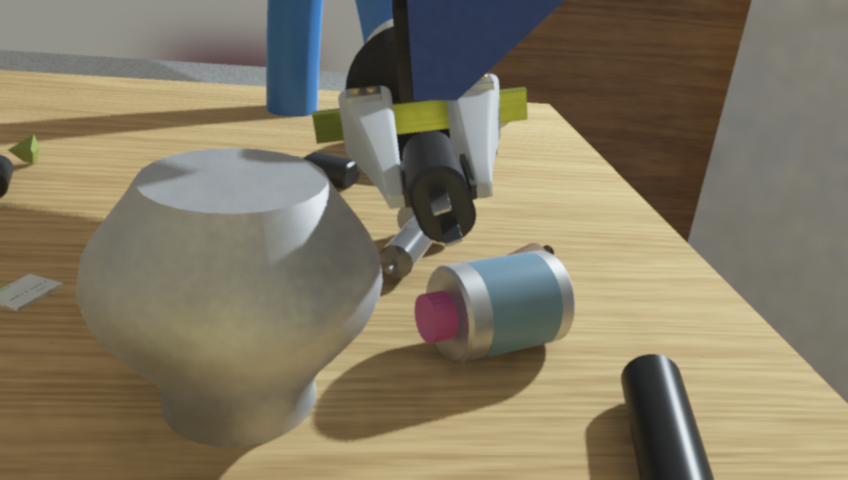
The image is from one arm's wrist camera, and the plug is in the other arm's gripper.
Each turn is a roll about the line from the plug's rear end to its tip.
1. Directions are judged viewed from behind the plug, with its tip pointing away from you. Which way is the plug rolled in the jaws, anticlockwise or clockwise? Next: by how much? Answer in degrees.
clockwise, 14°
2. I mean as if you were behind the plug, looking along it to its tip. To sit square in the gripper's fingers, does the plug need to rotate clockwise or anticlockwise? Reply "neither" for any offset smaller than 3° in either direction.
anticlockwise
